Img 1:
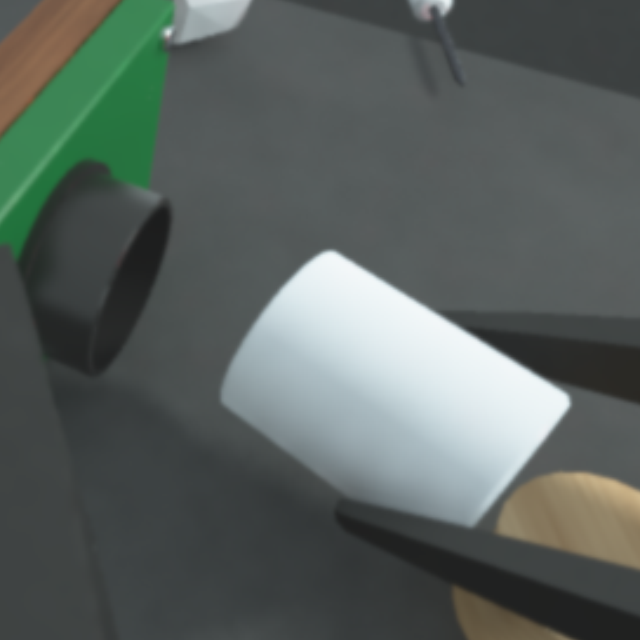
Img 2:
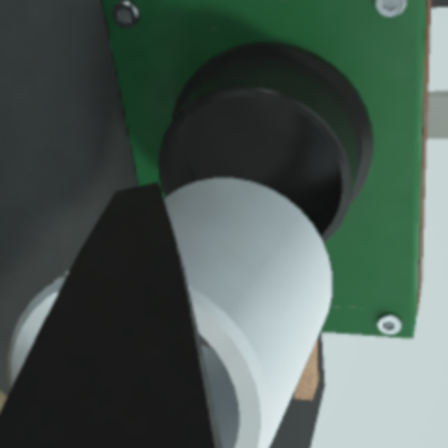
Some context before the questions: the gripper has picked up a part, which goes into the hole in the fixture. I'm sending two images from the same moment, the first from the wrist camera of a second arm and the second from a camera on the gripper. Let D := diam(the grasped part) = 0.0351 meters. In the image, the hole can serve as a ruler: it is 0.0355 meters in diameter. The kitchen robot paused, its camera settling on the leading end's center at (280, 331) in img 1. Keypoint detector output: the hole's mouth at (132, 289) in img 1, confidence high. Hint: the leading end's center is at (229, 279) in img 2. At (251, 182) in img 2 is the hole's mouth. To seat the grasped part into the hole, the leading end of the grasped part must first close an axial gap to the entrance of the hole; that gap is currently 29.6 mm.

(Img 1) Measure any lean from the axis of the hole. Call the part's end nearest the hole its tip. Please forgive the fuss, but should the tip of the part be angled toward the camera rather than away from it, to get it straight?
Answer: Yes
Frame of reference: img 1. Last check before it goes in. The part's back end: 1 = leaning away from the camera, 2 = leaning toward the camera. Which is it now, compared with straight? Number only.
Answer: 2
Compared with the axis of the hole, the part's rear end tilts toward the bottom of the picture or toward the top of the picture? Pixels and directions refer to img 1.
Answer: Down
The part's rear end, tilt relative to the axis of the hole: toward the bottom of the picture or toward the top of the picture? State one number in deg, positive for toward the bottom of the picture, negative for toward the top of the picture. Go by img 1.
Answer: +12
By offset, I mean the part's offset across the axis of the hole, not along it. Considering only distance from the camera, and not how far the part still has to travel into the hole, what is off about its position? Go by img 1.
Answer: It is too close to the camera
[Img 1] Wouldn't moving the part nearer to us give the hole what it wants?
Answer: No
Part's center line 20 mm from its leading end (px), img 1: (371, 393)
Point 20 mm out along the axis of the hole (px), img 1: (225, 328)
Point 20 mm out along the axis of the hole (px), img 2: (225, 237)
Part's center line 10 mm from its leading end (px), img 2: (212, 300)
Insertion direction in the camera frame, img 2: [0.29, -0.61, 0.74]
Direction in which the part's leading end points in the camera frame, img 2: [0.31, -0.37, 0.88]
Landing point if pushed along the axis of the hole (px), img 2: (266, 192)
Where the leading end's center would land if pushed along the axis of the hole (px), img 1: (138, 273)
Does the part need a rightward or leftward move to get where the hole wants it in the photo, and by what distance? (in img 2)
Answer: Leftward, 3.5 mm
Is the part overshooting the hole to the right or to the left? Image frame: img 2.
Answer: right
